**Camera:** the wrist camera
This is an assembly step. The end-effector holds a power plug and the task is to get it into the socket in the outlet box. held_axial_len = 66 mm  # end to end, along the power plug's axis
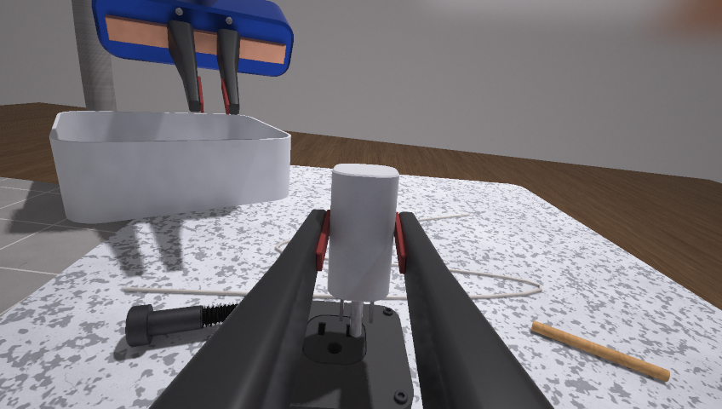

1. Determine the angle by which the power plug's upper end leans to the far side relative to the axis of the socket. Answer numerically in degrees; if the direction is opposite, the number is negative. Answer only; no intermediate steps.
6

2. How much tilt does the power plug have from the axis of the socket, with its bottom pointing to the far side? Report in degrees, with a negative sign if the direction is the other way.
-6

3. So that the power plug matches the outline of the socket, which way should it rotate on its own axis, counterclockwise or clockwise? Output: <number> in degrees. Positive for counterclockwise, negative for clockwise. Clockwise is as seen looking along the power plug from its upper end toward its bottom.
3

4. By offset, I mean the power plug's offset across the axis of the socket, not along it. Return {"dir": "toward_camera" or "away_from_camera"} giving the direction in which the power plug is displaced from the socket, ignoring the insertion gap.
{"dir": "toward_camera"}

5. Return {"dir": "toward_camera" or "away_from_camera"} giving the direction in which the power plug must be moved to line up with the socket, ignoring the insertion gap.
{"dir": "away_from_camera"}

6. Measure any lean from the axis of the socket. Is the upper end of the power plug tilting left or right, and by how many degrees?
Left, 3 degrees

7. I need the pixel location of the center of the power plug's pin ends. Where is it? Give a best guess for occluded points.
[355, 325]

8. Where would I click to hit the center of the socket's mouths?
[335, 337]

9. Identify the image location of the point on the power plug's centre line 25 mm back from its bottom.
[359, 270]

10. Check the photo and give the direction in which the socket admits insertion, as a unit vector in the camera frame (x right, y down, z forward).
[-0.11, 0.93, 0.35]

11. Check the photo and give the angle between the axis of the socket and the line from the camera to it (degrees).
48

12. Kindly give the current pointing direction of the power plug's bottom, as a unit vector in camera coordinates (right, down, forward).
[-0.06, 0.97, 0.25]

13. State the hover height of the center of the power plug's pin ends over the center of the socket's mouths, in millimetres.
10.1

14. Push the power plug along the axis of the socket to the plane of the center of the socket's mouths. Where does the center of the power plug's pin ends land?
[353, 344]

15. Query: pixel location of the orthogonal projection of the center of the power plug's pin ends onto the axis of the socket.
[337, 318]

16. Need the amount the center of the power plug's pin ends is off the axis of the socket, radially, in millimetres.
8.6
